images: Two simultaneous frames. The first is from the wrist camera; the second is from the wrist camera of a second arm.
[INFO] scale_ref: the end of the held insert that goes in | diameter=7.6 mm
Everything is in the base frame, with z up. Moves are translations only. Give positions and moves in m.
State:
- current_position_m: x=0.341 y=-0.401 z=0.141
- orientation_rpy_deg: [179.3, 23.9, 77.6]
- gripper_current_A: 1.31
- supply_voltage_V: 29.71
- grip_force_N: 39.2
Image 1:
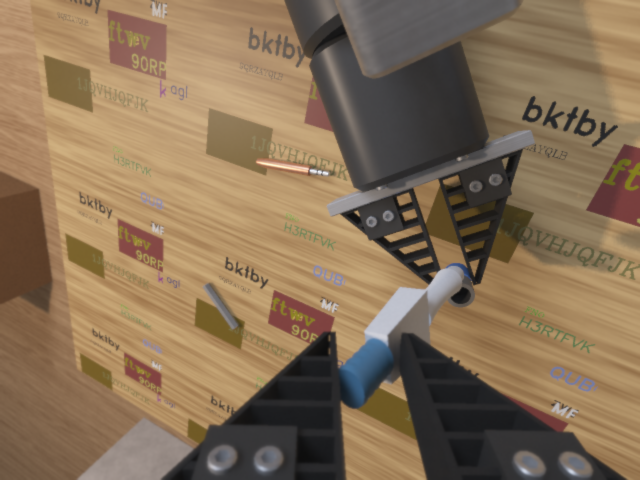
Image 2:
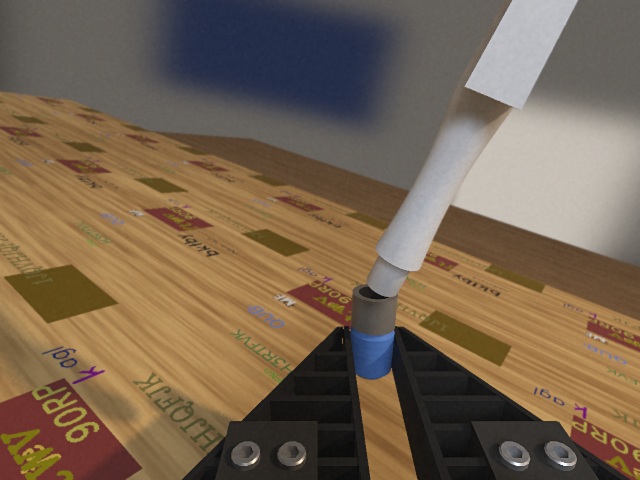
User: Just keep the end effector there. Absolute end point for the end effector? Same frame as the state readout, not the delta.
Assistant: x=0.341 y=-0.401 z=0.141
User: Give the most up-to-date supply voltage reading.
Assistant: 29.71 V
